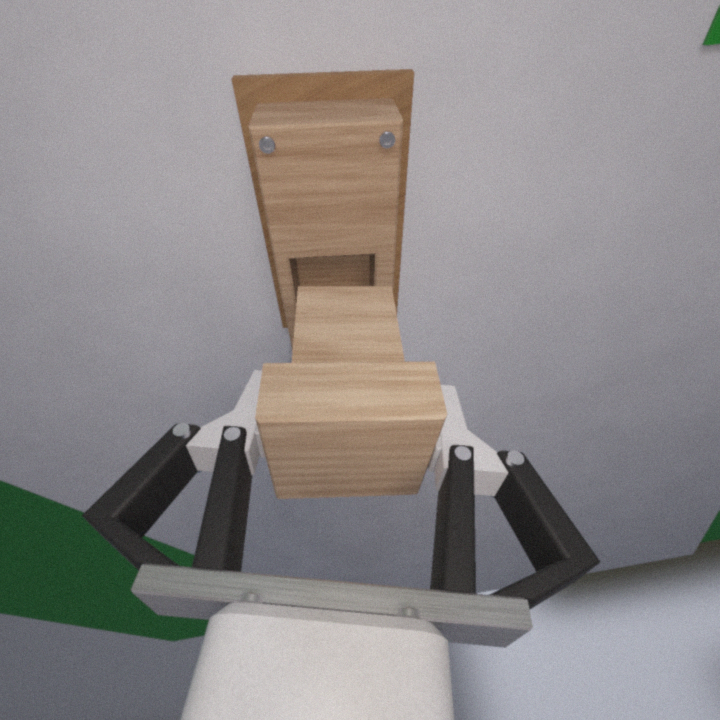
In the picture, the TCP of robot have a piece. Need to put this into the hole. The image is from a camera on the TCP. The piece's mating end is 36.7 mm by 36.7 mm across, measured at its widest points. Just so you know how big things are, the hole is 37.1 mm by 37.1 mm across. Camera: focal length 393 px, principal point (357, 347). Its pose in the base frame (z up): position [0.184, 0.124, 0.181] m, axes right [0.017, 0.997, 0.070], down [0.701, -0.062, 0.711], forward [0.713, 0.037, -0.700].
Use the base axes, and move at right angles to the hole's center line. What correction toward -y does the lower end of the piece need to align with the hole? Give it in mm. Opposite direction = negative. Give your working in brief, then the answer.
Move to the right ≈ -3.5 mm, along [0.00, 1.00, 0.00]
Move further from the camera ≈ 0.2 mm, along [1.00, 0.00, 0.00]
y: -3.5 × 1.0 + 0.2 × 0.0 = -3.5 mm
So: +3.5

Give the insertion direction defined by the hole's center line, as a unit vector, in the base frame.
[0.00, 0.00, -1.00]

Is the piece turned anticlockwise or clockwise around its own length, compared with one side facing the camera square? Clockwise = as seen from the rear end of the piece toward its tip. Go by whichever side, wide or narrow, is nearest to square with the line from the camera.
clockwise

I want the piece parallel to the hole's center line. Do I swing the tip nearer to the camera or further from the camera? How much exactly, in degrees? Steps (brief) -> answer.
Tip at (344, 319)
50 mm back along its center line: (348, 418)
If it were straight, that would be at (351, 416)
The difference has a component of 2.0 px further from the camera
At about 1.69 px/mm, that's 2.0 / 1.69 = 1.2 mm
Its rear end leans asin(1.2 / 50) = 1° that way, so its tip points nearer to the camera
So: further, 1 degree

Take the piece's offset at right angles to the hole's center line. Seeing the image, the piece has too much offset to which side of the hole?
The right

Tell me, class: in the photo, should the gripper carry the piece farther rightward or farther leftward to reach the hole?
It should carry it farther leftward.

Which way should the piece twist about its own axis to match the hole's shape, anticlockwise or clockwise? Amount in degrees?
anticlockwise, 3 degrees

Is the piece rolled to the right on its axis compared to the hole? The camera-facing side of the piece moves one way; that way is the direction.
yes

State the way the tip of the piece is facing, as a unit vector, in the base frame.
[-0.02, 0.02, -1.00]
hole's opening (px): (334, 292)
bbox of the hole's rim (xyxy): [288, 255, 375, 324]
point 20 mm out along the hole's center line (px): (336, 321)
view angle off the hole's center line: 37 degrees
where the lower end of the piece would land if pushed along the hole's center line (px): (342, 291)
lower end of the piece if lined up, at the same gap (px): (336, 319)
